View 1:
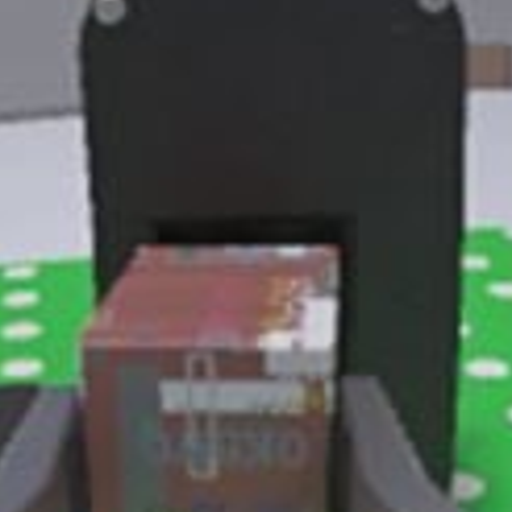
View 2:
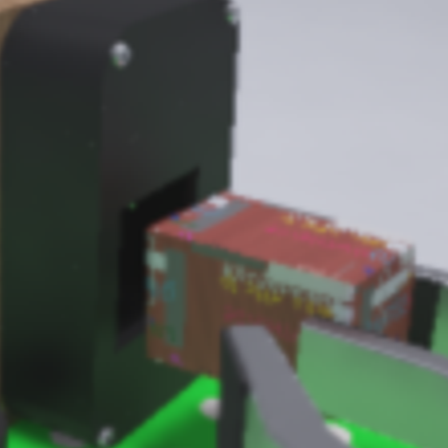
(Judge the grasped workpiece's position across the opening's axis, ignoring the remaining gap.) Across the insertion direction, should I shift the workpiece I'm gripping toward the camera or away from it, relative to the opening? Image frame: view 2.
I should shift it away from the camera.
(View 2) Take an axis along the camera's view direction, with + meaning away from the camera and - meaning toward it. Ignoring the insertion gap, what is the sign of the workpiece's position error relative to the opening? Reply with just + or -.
-
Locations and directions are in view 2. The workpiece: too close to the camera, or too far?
Too close
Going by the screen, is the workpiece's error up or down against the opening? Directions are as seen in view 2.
The error is down on the screen.
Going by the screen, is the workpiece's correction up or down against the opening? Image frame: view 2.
The correction is up on the screen.
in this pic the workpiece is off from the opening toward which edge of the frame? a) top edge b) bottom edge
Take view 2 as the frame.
b
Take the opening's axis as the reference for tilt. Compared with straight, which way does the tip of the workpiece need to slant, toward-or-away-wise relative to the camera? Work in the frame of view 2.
Toward the camera
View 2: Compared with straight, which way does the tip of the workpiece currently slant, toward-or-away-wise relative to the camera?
Away from the camera
